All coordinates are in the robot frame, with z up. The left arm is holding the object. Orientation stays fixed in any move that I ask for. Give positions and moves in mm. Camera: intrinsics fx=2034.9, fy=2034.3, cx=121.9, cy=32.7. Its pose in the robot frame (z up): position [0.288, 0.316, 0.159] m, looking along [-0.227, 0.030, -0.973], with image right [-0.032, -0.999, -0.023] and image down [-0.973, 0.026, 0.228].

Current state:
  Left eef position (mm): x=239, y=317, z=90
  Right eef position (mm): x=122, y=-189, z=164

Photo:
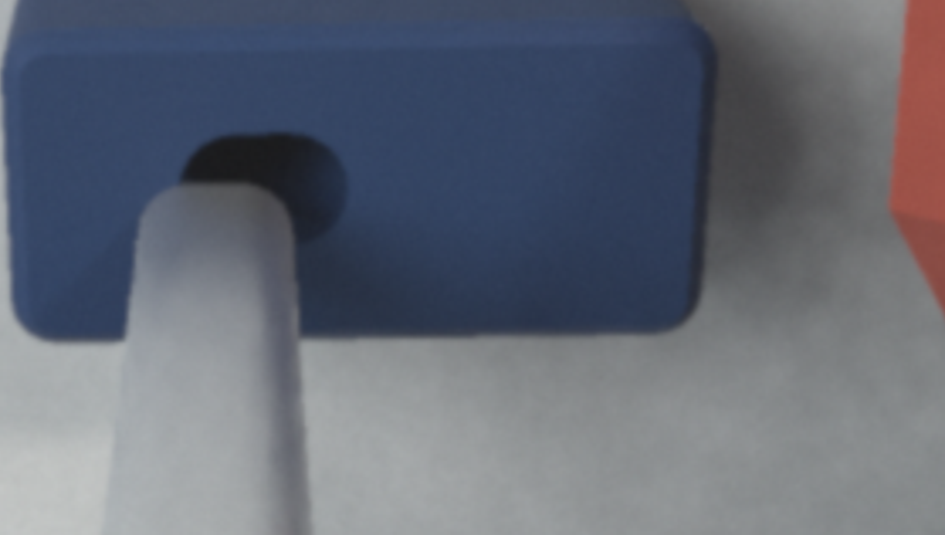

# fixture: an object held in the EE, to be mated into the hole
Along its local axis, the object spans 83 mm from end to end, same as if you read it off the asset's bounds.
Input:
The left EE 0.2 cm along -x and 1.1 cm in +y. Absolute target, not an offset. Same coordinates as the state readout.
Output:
x=237, y=328, z=90
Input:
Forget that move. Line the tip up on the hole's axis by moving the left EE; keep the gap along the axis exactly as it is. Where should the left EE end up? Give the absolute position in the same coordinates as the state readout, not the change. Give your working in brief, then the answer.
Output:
Now at x=239, y=317, z=90
Move by x=3, y=-3, z=0
x: 239 + 3 = 242
y: 317 - 3 = 314
z: 90 + 0 = 90
Answer: x=242, y=314, z=90
